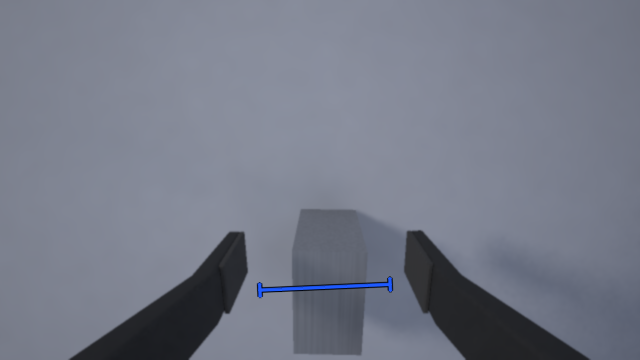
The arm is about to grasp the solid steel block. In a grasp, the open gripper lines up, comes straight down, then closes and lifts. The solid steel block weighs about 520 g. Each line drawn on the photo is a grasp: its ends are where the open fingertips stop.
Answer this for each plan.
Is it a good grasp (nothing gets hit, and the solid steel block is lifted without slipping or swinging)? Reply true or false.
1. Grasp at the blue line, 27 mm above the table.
true
